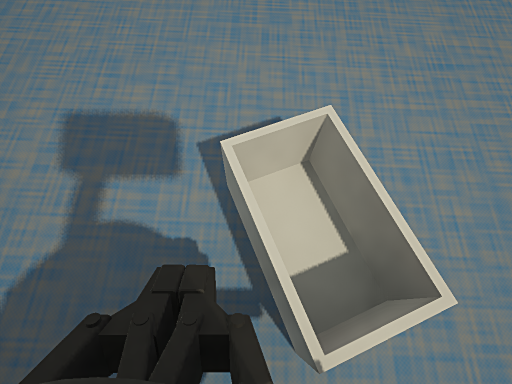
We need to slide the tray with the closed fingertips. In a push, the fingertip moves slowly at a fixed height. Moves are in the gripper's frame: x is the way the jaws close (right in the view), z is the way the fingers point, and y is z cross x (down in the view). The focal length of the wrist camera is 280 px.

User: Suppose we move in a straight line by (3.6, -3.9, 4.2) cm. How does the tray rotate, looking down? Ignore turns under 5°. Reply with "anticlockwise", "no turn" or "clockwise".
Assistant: clockwise

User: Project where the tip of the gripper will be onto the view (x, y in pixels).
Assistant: (270, 165)

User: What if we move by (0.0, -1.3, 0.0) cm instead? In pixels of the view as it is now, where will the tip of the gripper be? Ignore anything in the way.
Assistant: (185, 259)

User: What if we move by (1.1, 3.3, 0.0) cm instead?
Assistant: (216, 338)

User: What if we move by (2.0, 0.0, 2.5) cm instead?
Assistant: (237, 248)

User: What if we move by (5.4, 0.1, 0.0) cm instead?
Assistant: (314, 286)
